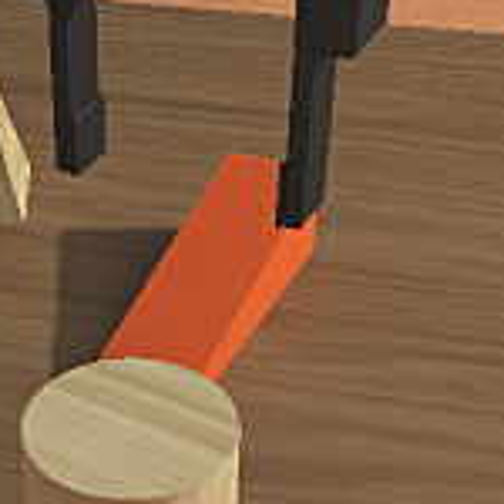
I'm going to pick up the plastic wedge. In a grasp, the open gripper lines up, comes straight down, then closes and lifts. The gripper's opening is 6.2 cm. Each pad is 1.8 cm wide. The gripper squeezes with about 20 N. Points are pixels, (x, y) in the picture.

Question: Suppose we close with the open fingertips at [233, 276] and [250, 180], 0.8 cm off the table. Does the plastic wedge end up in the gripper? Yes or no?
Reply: No
